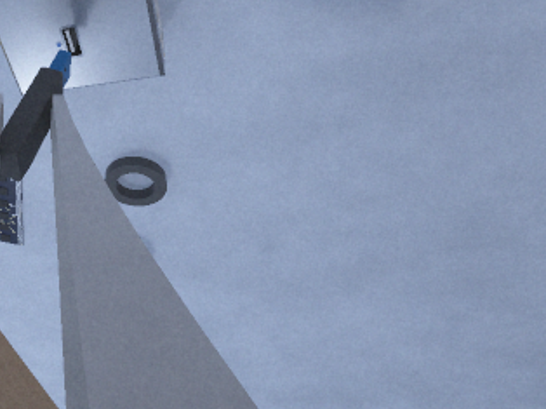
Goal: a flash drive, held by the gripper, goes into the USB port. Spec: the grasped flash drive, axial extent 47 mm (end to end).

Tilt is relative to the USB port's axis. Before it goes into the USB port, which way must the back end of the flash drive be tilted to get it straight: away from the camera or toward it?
The back end must be tilted 13° toward the camera.
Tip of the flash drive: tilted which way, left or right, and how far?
10° to the right
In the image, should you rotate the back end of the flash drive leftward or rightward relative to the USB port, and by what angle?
Rightward, 10°
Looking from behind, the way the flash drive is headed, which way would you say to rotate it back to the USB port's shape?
Counterclockwise.
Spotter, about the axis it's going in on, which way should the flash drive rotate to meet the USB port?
Counterclockwise
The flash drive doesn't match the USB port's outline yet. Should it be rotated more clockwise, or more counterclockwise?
It should be rotated more counterclockwise.
